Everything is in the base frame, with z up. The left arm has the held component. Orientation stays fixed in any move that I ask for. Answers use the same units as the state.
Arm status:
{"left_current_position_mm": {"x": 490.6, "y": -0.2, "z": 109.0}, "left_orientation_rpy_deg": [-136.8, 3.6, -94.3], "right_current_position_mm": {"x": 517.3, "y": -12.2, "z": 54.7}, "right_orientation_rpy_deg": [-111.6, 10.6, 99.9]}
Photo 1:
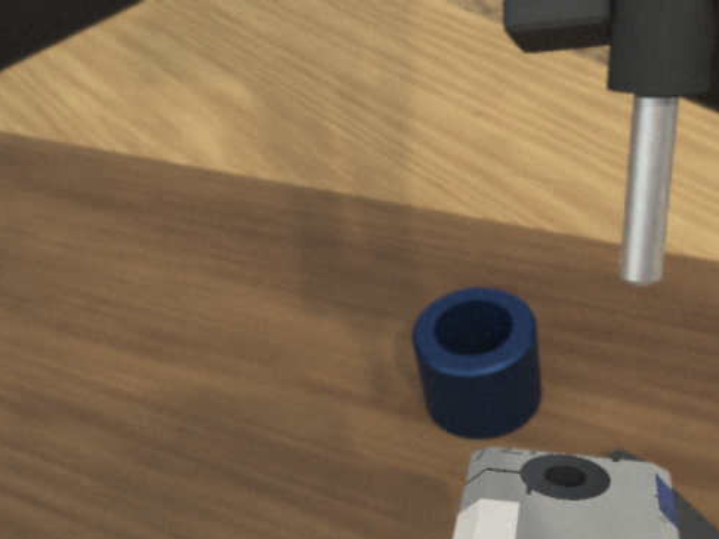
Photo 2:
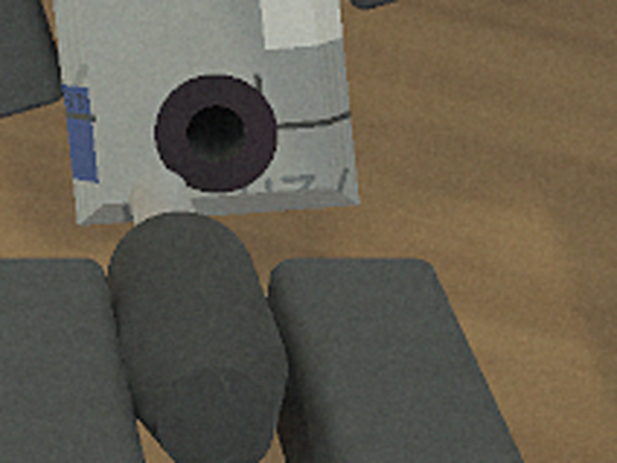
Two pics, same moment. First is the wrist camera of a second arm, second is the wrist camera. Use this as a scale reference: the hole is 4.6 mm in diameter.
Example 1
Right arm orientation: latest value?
[-111.6, 10.6, 99.9]
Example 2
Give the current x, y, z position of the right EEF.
{"x": 517.3, "y": -12.2, "z": 54.7}
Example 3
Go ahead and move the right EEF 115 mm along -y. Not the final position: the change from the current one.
{"x": 0.0, "y": -115.0, "z": 0.0}
